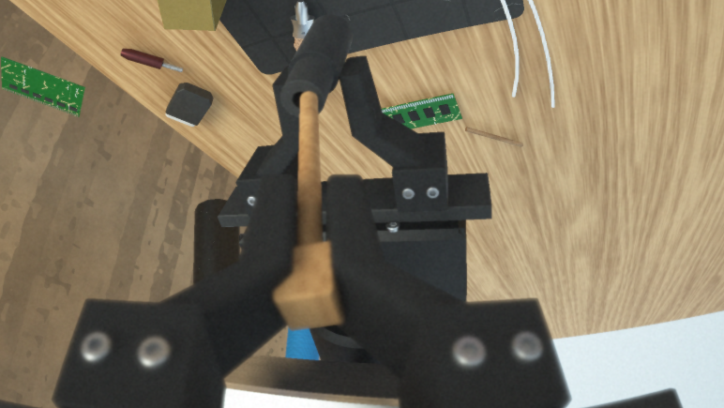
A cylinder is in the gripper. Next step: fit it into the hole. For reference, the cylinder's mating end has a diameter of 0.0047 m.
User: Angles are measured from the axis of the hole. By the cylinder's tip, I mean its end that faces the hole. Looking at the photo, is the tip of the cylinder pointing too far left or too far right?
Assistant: It's pointing too far left.
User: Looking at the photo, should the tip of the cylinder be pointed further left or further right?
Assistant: It should be pointed further right.
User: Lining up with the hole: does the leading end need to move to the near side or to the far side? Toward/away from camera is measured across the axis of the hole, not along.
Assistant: far side
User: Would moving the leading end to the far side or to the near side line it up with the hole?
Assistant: far side
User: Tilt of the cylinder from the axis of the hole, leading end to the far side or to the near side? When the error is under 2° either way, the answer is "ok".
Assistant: far side
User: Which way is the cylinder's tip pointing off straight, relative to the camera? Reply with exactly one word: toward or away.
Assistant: away
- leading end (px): (308, 99)
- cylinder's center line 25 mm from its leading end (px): (309, 151)
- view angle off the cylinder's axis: 28°
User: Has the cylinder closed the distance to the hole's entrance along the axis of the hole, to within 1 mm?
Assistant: yes
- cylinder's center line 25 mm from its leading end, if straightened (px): (285, 154)
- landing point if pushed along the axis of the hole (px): (309, 98)
